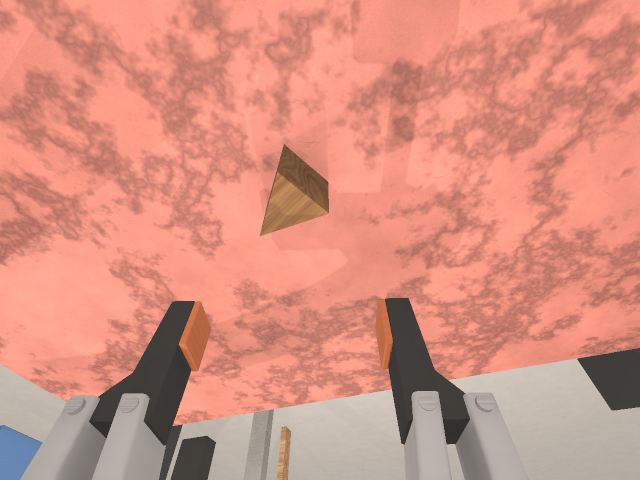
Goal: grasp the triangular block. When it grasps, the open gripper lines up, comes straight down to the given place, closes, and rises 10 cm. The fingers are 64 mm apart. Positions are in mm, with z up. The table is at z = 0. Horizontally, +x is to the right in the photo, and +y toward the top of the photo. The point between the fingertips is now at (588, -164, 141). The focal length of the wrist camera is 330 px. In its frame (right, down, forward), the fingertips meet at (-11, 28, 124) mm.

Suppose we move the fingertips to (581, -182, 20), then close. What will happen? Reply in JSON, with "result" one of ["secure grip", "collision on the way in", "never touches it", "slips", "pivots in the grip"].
{"result": "secure grip"}

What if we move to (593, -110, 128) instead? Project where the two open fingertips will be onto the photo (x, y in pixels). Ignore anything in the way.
(195, 170) and (404, 165)

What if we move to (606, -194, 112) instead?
(270, 307) and (398, 305)

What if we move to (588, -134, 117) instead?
(207, 214) and (376, 210)

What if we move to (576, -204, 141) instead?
(198, 371) and (339, 370)

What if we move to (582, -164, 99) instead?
(217, 245) and (351, 242)

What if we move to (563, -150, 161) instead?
(95, 337) and (305, 334)

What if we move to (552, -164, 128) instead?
(126, 289) and (282, 287)

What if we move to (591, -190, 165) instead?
(210, 413) and (383, 412)
